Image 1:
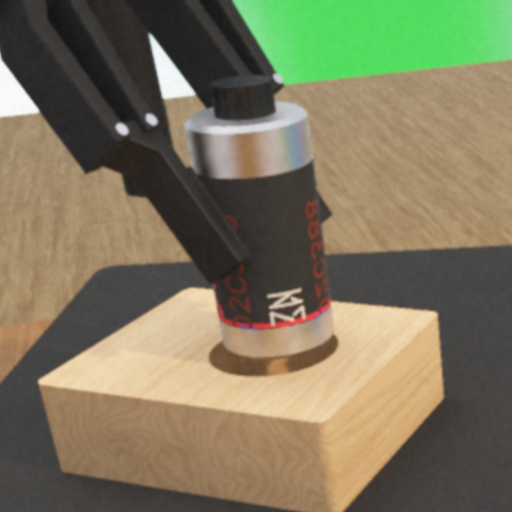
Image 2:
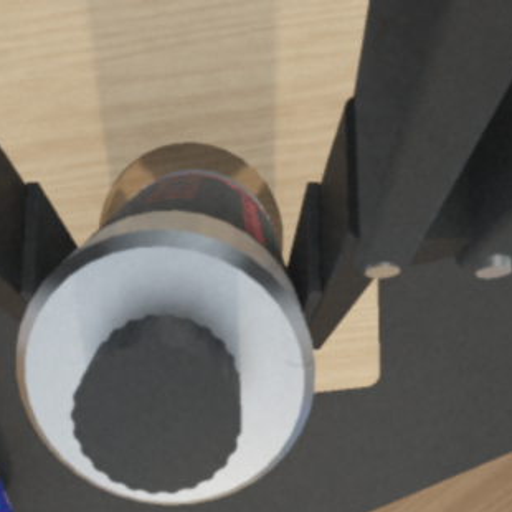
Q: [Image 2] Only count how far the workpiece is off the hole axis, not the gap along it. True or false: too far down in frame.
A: True
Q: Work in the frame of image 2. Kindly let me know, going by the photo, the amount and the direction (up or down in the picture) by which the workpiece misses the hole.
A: Down, 2 mm
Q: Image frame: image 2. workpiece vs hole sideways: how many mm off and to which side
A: 2 mm, right
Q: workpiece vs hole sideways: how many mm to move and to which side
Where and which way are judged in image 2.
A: 2 mm, left
